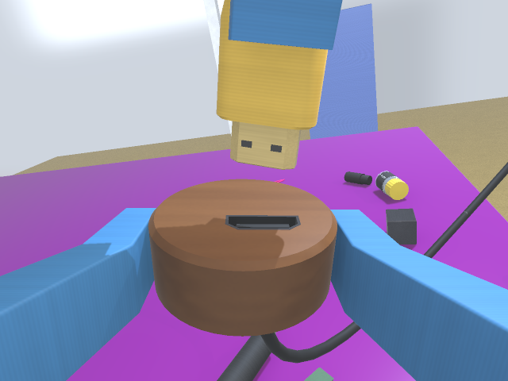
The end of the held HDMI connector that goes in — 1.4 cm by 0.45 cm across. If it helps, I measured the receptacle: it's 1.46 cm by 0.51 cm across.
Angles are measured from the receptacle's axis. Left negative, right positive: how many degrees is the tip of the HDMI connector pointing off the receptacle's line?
-4°
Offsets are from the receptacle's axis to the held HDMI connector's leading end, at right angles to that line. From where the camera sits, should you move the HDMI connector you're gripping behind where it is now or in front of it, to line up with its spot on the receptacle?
In front
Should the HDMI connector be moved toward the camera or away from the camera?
toward the camera
